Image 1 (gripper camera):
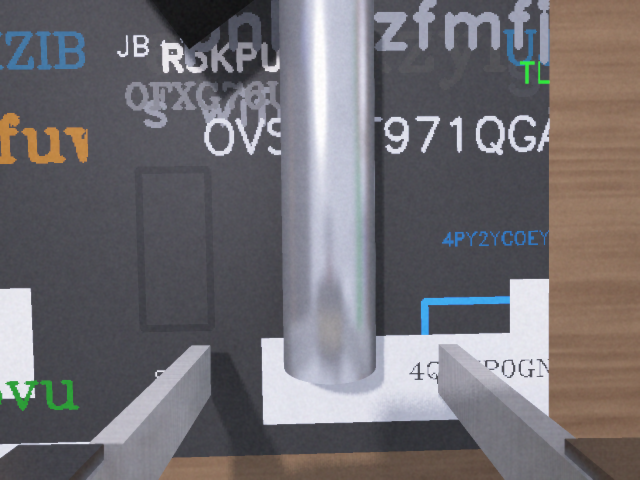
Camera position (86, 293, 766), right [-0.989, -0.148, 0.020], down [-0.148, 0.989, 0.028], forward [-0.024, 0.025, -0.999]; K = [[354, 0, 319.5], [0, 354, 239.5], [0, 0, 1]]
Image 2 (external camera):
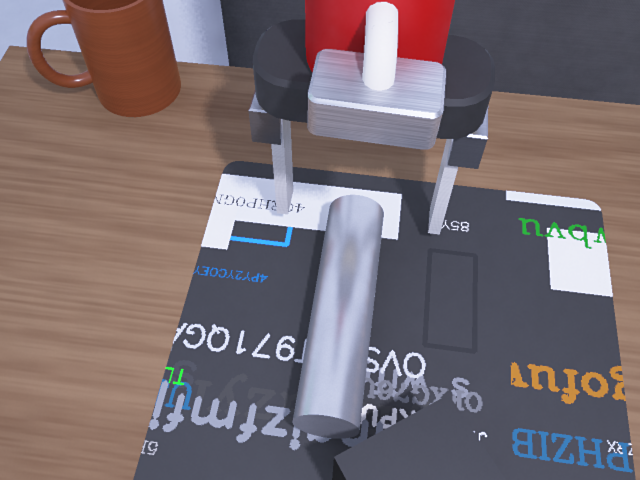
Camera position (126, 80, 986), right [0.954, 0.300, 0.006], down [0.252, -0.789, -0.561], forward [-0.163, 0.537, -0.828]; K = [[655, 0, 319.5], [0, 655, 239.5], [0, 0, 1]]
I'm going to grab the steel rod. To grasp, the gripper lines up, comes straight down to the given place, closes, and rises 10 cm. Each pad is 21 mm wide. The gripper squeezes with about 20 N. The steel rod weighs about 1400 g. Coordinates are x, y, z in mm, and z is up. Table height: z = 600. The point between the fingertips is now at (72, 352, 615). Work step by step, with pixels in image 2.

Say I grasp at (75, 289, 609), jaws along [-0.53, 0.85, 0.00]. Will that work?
Open fingertips: (319, 232) and (358, 358)
Their height above the table: 9 mm
Way in: a finger hits the steel rod at (344, 342).
Answer: No.
